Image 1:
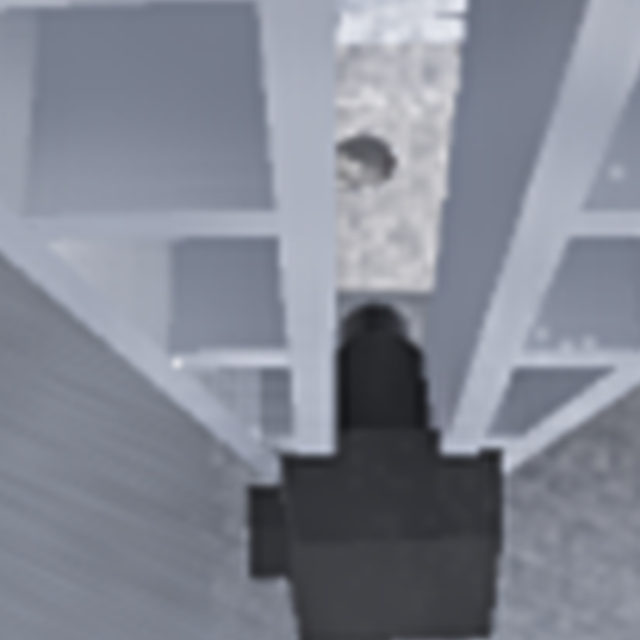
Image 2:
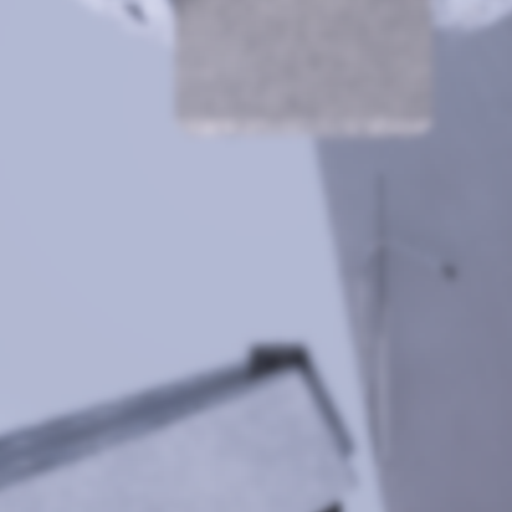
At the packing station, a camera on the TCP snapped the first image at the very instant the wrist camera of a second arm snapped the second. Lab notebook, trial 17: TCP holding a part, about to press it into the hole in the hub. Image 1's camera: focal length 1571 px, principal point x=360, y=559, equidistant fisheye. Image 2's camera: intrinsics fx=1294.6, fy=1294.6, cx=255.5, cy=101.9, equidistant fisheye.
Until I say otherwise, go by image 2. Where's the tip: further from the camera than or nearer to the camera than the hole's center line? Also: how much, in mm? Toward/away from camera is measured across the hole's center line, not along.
further, 1 mm
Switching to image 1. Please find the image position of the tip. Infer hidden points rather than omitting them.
x=373, y=328
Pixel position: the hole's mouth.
x=361, y=164
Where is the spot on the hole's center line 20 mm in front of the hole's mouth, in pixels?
x=377, y=269
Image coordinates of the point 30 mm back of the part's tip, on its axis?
x=393, y=539
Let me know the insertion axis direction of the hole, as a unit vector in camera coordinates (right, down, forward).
[-0.09, -0.76, 0.64]
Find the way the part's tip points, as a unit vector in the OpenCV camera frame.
[-0.06, -0.76, 0.65]
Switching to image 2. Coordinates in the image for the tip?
x=278, y=347
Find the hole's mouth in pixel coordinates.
x=257, y=134
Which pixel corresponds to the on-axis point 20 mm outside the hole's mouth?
x=257, y=294
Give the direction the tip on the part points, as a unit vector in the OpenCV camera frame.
[0.00, -1.00, 0.00]
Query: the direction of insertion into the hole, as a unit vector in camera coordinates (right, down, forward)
[0.00, -1.00, 0.03]
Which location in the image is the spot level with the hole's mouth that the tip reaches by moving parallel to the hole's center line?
x=278, y=134
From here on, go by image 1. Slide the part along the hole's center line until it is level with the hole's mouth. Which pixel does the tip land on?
x=351, y=181
